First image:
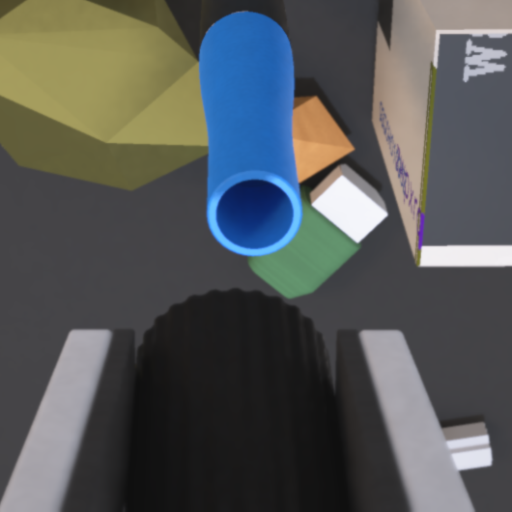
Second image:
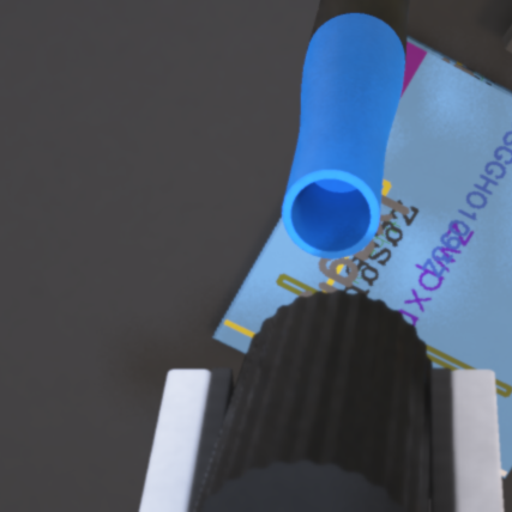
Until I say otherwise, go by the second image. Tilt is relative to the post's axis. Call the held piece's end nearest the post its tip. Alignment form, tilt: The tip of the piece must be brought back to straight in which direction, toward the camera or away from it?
The tip must be brought back 5° toward the camera.

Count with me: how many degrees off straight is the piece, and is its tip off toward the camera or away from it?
5 degrees, away from the camera.

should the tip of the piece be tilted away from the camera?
no

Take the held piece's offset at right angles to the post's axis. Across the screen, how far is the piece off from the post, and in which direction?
3.0 mm to the right

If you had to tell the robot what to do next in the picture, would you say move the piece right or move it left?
I'd say move it left.

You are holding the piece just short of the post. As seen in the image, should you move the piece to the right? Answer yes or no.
No

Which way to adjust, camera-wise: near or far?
Near.

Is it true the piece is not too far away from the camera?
No

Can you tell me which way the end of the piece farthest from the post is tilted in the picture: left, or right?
Left

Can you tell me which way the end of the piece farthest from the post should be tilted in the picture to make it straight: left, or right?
Right
